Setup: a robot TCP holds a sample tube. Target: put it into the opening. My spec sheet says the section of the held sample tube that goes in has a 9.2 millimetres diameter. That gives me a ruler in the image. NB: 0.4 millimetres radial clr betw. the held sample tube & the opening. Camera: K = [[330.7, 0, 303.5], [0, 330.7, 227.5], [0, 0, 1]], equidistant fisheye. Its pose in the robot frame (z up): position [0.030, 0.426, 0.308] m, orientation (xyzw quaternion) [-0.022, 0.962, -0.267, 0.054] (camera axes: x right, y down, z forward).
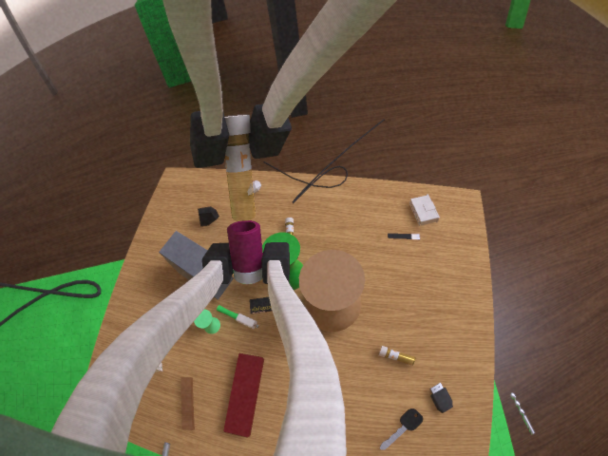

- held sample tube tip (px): [243, 217]
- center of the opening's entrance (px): [243, 226]
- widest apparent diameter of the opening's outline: 25 px
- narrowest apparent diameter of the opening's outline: 10 px
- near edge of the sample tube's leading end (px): [244, 221]
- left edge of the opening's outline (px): [231, 228]
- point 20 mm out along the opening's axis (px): [238, 179]
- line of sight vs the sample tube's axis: 71.4°
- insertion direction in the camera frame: [0.03, 0.91, 0.41]
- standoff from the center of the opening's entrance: 6.2 mm
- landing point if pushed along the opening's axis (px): [245, 232]
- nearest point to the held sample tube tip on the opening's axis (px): [241, 212]
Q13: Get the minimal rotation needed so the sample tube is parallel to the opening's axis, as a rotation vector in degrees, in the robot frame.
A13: [-3, -1, -1]
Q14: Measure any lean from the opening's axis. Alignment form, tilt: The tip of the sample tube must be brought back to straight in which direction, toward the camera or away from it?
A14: The tip must be brought back 3.2° away from the camera.
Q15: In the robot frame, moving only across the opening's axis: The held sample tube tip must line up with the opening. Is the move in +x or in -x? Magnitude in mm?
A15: +x, 2.5 mm
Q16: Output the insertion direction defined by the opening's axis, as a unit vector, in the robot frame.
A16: [0.00, 0.57, -0.82]
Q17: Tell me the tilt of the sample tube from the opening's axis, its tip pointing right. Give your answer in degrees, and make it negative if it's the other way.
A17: 0.0
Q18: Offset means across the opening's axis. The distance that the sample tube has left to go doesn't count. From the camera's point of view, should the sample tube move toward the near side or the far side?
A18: Toward the far side.
